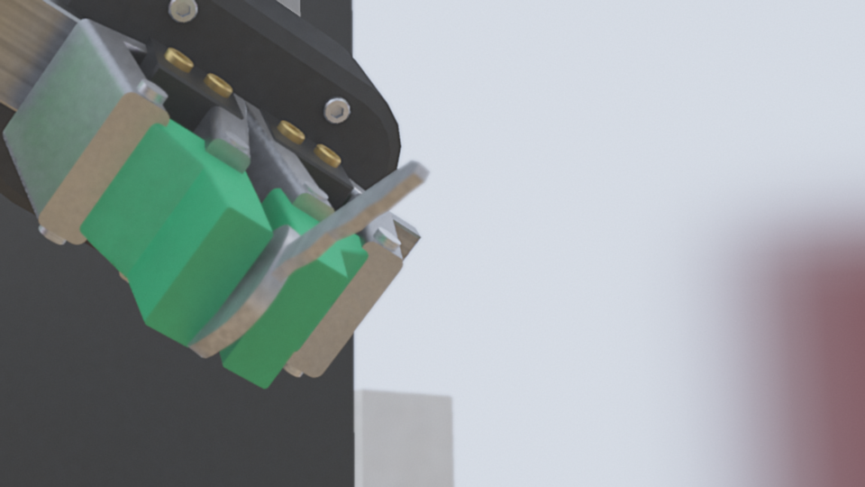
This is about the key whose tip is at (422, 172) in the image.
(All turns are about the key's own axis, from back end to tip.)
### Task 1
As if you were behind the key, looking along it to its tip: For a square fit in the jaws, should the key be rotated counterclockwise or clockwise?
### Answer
clockwise
